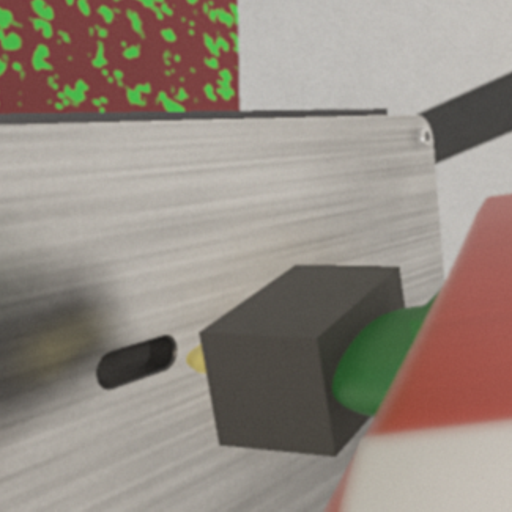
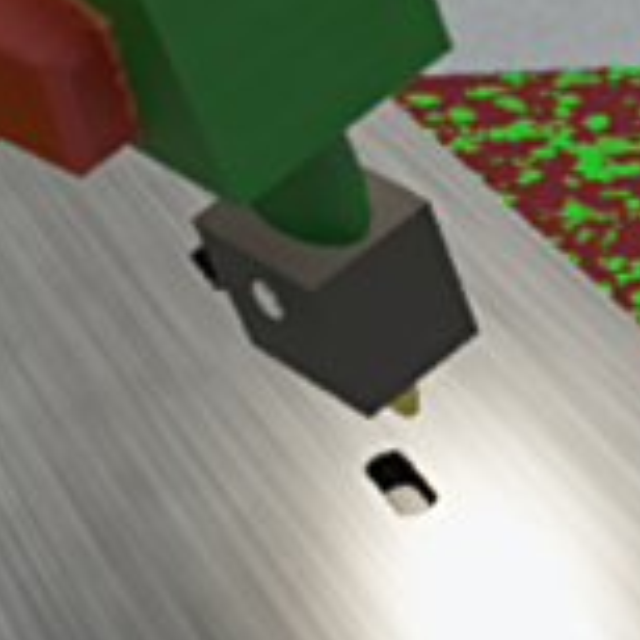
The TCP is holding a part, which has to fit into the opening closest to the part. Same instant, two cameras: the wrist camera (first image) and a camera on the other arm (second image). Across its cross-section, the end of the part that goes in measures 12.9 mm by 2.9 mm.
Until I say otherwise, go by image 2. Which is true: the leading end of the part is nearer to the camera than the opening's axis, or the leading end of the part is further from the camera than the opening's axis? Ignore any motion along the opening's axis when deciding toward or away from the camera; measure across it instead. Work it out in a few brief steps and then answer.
Image 2: tip at [390, 399], opening at [401, 483]
Image 1: tip at [209, 345], opening at [138, 361]
Let g be the gap along the axis, d the offset away from image 2's camera, and s the offset to the right in image 2
s ≈ 2.3 mm
In image 2 it looks 9.3 mm out along the axis: 0.82 g + 0.57 d = 9.3
In image 1 it looks 9.3 mm out along the axis: 0.69 g - 0.72 d - 0.05 s = 9.3
Solving: g = 12.3 mm, d = -1.3 mm
=> nearer

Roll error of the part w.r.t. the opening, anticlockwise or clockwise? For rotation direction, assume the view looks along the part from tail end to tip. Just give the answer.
anticlockwise

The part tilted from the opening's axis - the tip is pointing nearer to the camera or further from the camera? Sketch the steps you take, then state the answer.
If it were straight, the part would be seen about 57° from end-on
It's seen about 53° from end-on
Its tail end leans 57 - 53 = 4° nearer to the camera, so its tip points further from the camera
=> further

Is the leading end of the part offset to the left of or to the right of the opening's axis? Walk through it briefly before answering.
Tip at [390, 399], opening at [401, 483]
Gap along the axis ≈ 12.2 mm
Pushed straight in, it lands at [421, 482]
Its miss has a component of 19.3 px to the right
Scale that way ≈ 8.47 px/mm
Offset = 19.3 / 8.47 = 2.3 mm
=> right
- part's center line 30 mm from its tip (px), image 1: [390, 355]
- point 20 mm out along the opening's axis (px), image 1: [243, 363]
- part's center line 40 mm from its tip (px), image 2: [262, 105]
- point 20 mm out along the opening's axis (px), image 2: [347, 344]
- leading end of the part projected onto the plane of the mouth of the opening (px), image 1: [147, 345]
